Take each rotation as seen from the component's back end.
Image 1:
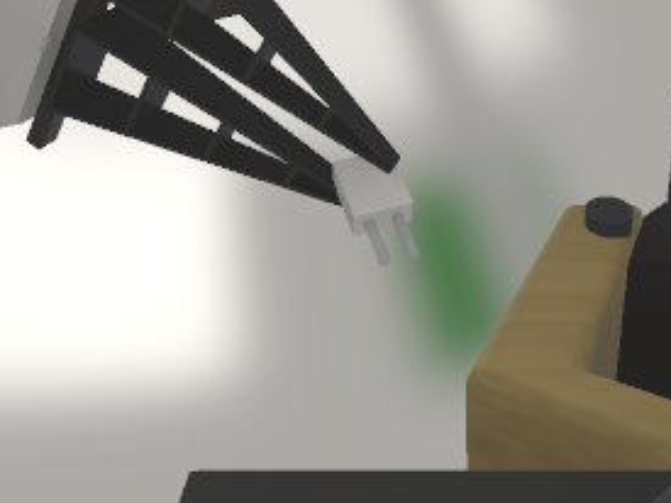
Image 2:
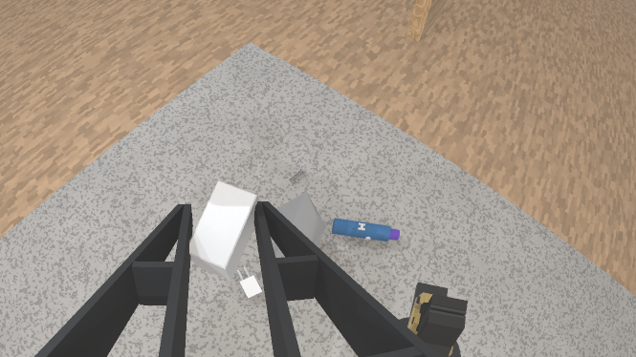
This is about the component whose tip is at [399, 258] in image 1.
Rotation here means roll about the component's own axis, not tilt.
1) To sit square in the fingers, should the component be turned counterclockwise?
yes
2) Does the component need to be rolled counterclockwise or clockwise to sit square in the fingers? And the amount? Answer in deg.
counterclockwise, 25.6°
